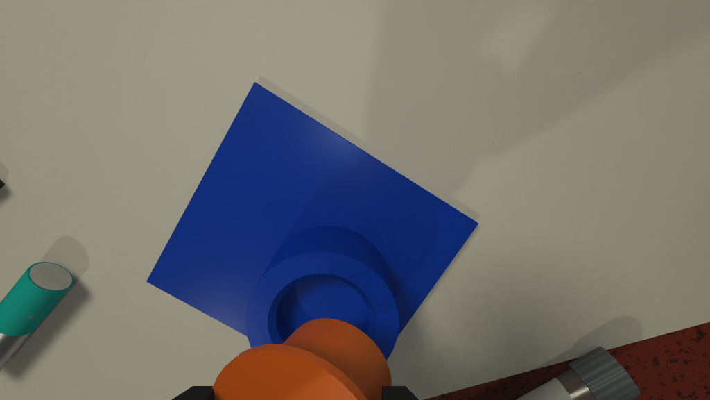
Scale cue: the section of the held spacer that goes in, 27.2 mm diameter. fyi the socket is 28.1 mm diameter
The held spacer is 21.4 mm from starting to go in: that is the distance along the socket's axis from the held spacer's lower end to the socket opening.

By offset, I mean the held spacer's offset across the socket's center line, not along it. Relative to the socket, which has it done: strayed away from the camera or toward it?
toward
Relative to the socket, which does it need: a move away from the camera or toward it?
away
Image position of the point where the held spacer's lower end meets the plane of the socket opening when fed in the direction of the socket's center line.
(339, 323)
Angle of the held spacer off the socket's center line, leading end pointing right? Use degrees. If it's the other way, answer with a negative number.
20
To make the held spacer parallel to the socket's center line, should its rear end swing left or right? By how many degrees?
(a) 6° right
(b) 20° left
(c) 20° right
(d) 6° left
c
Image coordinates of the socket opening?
(322, 324)
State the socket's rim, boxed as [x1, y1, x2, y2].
[274, 280, 369, 366]
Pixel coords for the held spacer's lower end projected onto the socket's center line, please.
(314, 372)
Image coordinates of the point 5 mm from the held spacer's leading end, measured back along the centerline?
(327, 385)
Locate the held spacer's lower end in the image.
(335, 371)
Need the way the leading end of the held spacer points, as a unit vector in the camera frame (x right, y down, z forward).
[0.35, -0.19, 0.92]
